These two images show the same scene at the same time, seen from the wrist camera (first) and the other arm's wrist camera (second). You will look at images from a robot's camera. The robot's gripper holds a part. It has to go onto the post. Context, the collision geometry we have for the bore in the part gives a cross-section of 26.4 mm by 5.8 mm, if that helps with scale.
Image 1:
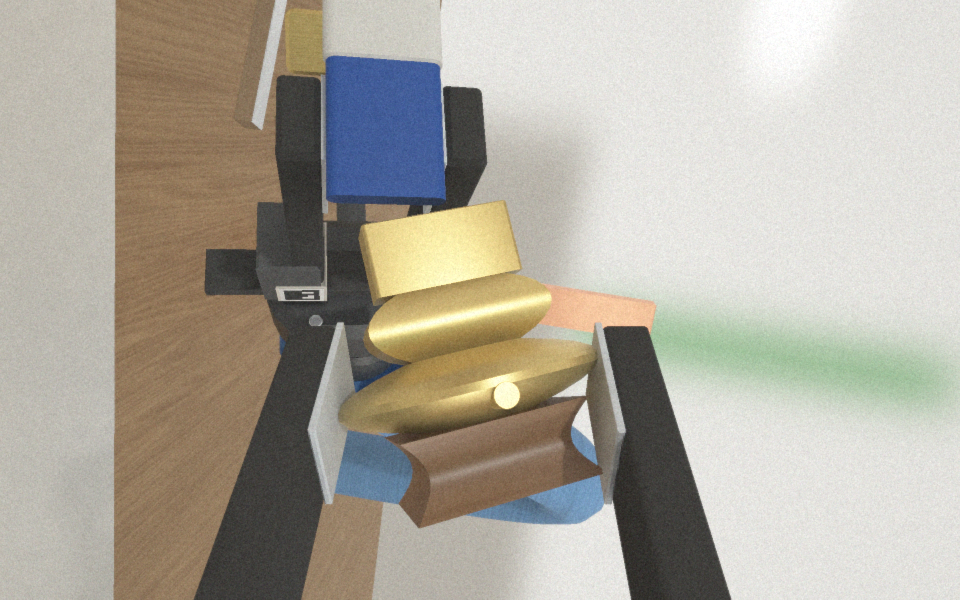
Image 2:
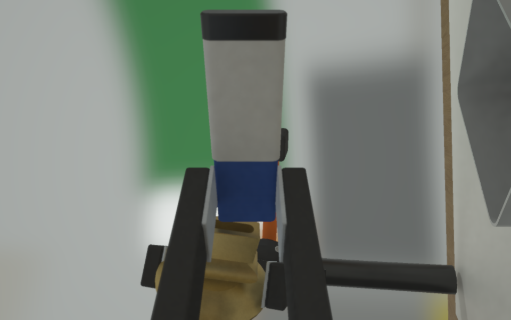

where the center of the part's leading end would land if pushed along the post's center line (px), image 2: (225, 219)

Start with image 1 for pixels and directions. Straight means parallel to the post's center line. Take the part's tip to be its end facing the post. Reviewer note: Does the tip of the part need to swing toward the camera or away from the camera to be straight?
The tip needs to swing 4.2° away from the camera.
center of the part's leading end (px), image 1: (431, 218)

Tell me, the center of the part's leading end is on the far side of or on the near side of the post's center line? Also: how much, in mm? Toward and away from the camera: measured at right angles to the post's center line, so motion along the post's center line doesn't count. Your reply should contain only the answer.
2.3 mm to the far side

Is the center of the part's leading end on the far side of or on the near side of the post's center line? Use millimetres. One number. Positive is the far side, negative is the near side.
2.3
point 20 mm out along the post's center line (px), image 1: (389, 290)
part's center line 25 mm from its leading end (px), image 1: (457, 329)
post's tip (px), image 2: (246, 217)
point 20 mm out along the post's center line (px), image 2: (247, 248)
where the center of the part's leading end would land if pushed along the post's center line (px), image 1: (430, 203)
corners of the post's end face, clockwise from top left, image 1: (327, 194), (446, 197), (442, 205), (327, 202)
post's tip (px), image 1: (387, 200)
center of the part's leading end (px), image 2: (225, 225)
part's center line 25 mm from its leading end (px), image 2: (217, 263)

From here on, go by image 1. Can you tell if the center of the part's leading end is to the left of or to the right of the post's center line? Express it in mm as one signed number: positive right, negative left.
9.5

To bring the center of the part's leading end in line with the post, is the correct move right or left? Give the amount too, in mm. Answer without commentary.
9.5 mm left

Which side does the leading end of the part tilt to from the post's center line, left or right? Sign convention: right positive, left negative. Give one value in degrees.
-11.1

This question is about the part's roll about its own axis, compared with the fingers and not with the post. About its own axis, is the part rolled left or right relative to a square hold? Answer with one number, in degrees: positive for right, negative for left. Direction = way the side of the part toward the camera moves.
14.0
